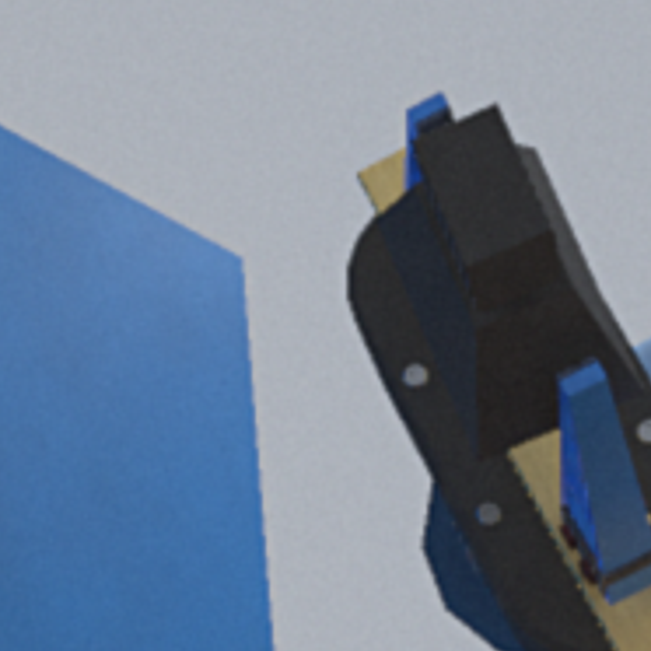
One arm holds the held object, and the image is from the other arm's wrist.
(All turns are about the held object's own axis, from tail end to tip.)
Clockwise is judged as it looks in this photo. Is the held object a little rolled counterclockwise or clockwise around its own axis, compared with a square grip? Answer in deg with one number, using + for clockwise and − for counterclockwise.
5
